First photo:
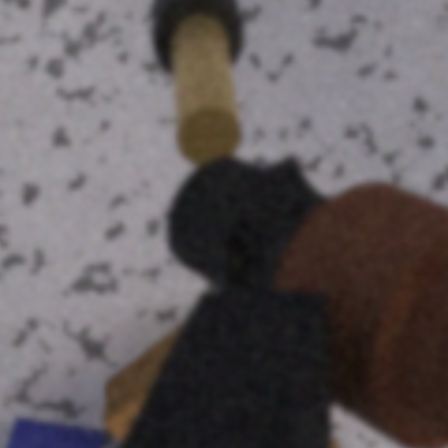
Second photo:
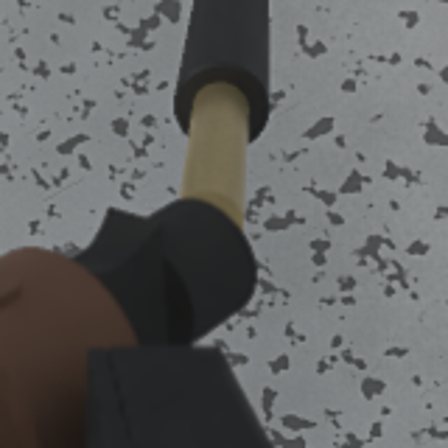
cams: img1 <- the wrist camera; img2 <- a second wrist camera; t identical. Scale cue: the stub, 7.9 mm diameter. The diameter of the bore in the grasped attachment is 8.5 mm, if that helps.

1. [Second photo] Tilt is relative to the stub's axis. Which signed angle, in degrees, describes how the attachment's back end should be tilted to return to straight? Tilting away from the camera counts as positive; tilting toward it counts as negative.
-4°

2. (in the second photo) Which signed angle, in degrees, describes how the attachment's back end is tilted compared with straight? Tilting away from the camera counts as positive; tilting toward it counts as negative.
+4°

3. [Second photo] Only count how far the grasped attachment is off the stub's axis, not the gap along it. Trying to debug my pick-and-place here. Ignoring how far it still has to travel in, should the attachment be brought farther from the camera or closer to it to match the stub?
Farther

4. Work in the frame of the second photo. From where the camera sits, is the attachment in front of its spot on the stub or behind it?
in front

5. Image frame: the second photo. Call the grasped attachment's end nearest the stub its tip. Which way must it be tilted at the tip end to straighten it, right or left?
left

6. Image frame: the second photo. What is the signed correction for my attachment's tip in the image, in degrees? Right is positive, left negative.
-31°
